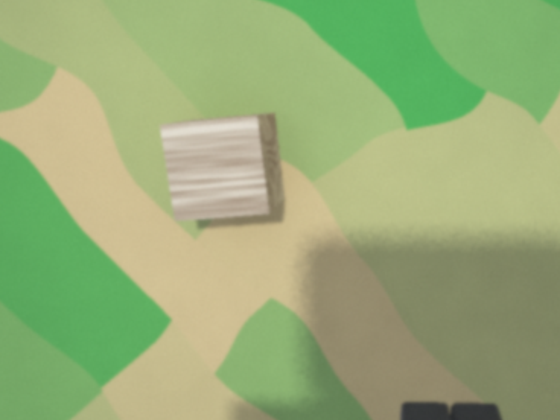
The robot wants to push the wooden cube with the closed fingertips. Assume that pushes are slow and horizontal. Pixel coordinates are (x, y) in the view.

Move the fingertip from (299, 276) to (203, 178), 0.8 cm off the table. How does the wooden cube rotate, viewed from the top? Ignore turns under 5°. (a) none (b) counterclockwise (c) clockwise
c
